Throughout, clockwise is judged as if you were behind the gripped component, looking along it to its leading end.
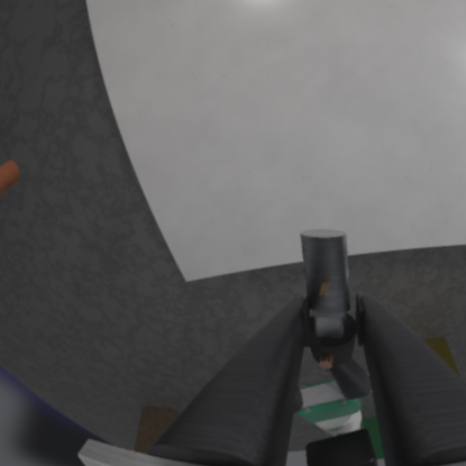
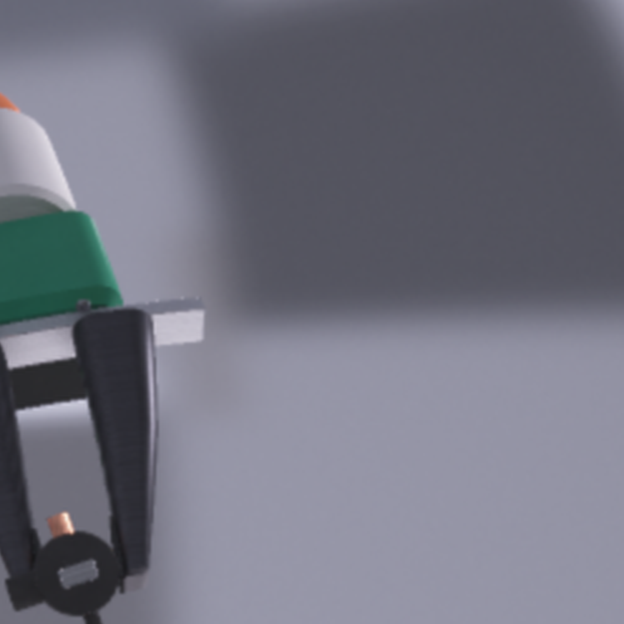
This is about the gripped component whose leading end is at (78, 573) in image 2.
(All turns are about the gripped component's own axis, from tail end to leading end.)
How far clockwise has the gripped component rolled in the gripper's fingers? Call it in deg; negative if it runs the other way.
+10
